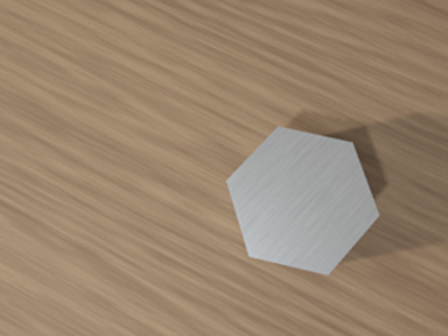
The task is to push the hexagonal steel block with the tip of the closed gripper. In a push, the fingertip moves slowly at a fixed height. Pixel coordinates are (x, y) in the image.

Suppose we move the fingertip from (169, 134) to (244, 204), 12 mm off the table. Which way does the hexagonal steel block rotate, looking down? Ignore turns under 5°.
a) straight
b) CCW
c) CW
b
